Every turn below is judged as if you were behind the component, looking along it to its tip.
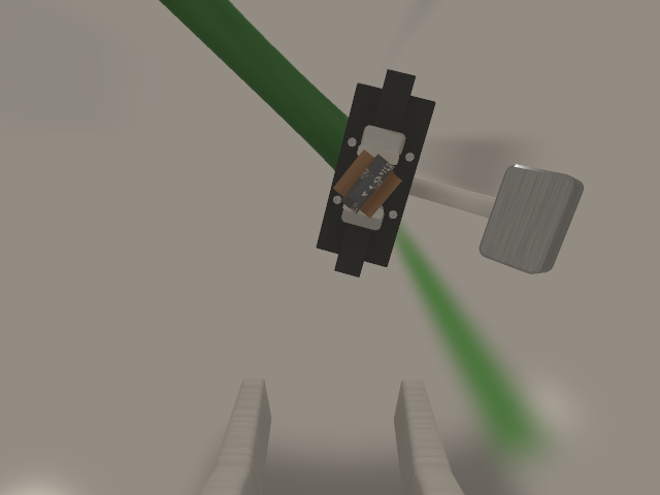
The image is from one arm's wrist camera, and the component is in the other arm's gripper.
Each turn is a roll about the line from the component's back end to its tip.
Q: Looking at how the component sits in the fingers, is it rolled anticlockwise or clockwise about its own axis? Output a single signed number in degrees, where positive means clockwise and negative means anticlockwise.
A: -24.4
